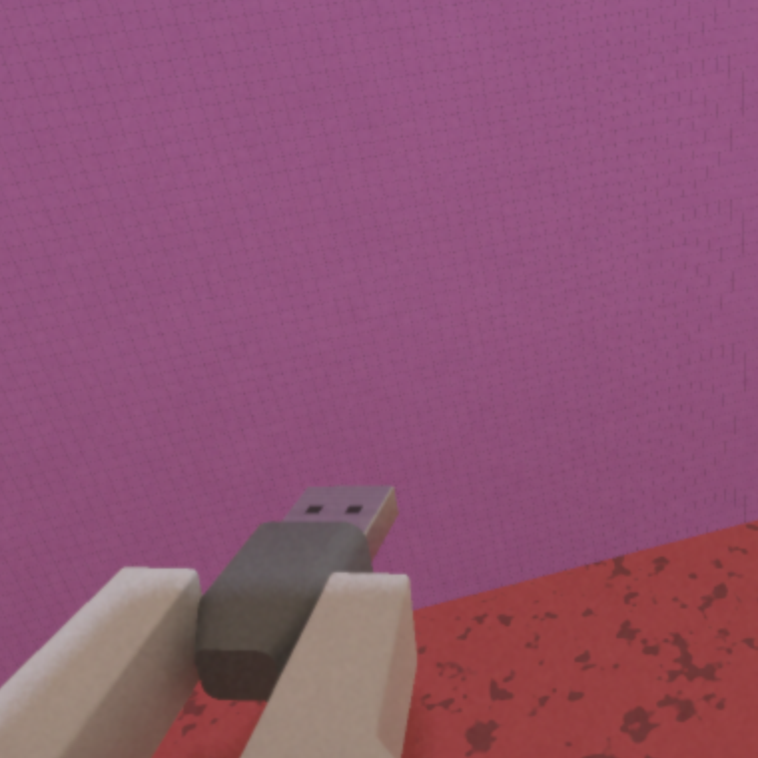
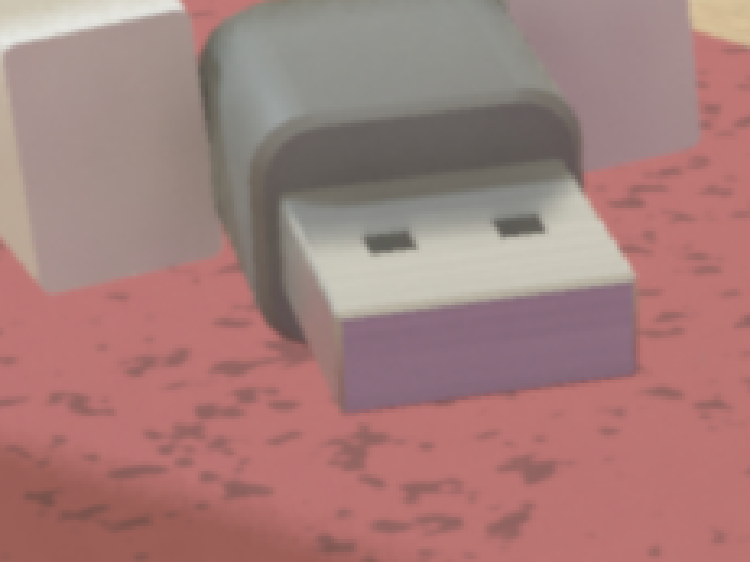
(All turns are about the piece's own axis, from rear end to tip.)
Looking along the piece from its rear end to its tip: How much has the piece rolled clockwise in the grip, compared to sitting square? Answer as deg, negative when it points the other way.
-4
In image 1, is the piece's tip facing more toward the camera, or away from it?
away
